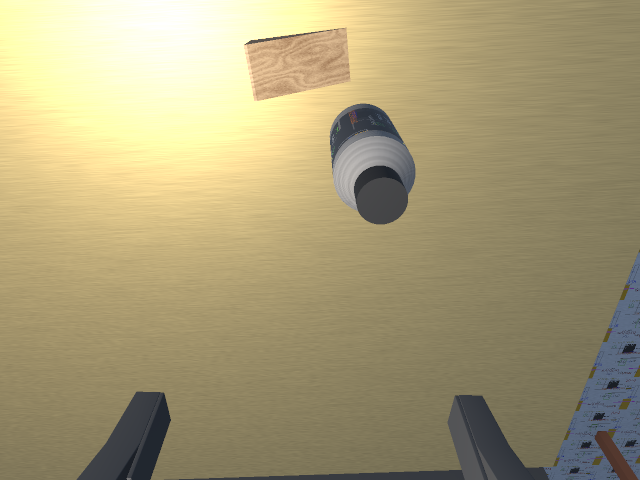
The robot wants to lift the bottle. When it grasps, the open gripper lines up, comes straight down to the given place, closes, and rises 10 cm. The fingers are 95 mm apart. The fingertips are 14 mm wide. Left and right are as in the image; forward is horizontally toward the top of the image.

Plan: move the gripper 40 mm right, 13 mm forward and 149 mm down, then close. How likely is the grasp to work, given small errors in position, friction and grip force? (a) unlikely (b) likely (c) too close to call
b

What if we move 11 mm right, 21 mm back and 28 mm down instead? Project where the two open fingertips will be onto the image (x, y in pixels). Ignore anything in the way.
(223, 383) and (450, 386)

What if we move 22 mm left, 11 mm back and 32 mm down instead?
(143, 357) and (372, 360)
